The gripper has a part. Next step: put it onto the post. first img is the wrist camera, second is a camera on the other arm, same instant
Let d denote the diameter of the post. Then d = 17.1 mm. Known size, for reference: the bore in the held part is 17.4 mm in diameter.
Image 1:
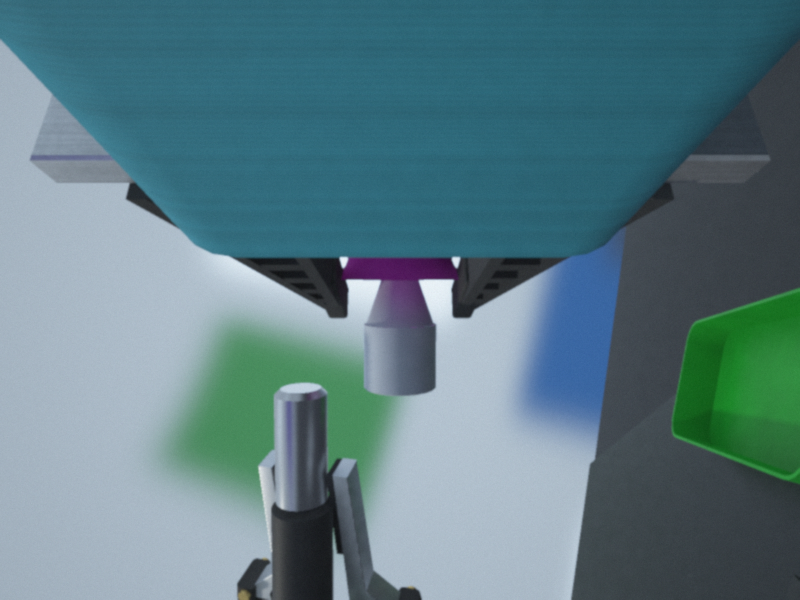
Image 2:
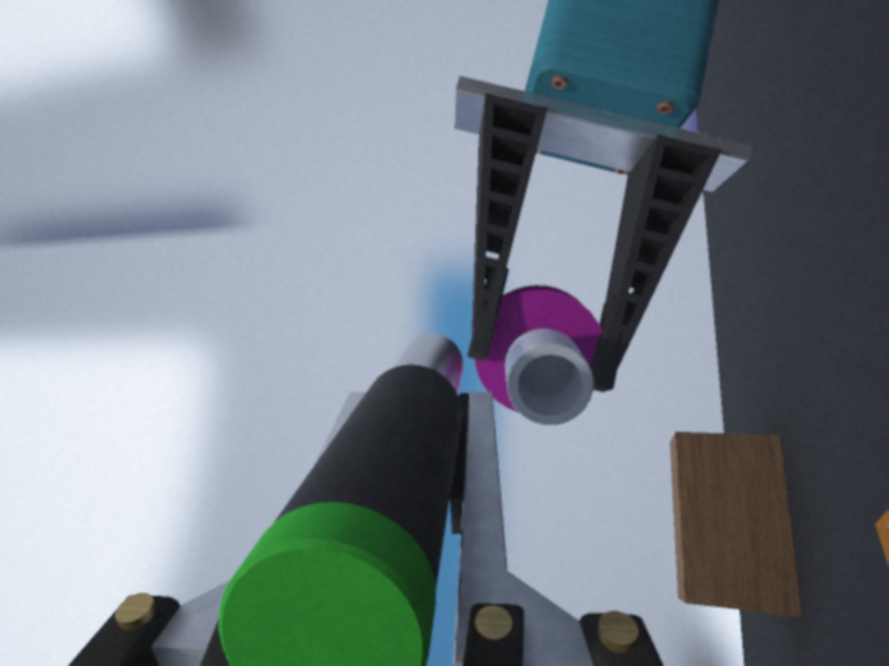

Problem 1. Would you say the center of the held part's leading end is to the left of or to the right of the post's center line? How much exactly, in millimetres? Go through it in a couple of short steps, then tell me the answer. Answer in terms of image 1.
Leading end at (400,386), post at (300,387)
Gap along the axis ≈ 0.9 mm
Pushed straight on, it lands at (400,389)
Its miss has a component of 99.2 px to the right
Scale that way ≈ 3.09 px/mm
Offset = 99.2 / 3.09 = 32.1 mm
So: Right, 32.1 mm

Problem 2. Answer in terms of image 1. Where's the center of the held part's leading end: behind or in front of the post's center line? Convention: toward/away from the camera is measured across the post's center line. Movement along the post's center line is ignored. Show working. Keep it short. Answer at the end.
Image 1: leading end at (400,386), post at (300,387)
Image 2: leading end at (550,385), post at (432,362)
Let g be the gap along the axis, d the offset away from image 1's camera, and s the offset to the right in image 1
s ≈ 32.1 mm
In image 1 it looks -1.3 mm out along the axis: 0.97 g + 0.24 d - 0.03 s = -1.3
In image 2 it looks 6.0 mm out along the axis: 0.28 g - 0.96 d + 0.02 s = 6.0
Solving: g = 1.0 mm, d = -5.3 mm
So: In front
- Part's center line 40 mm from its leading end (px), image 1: (399,262)
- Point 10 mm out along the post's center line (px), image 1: (300,357)
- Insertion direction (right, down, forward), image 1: [0.00, 1.00, 0.06]
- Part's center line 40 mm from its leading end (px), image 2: (537,350)
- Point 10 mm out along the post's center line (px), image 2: (436,353)
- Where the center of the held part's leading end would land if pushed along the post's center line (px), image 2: (550,386)
